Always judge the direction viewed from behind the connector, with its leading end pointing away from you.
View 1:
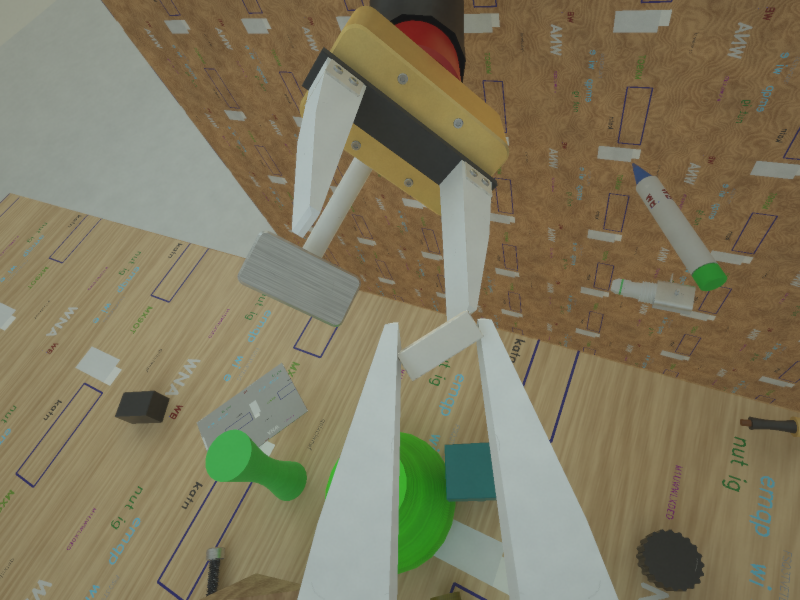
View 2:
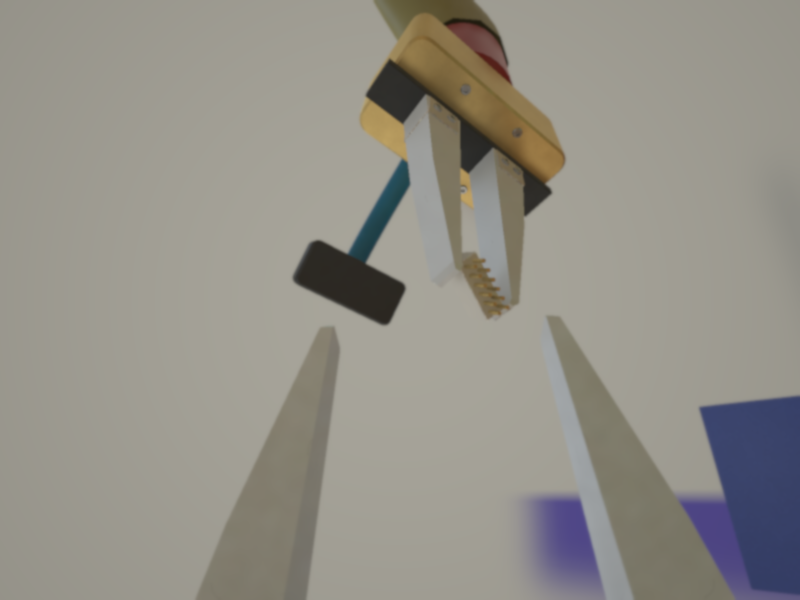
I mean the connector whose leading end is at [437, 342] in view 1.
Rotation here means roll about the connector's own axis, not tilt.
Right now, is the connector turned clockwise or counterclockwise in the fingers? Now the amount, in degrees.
30° counterclockwise

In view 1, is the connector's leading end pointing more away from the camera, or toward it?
away

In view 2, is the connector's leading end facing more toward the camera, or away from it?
toward
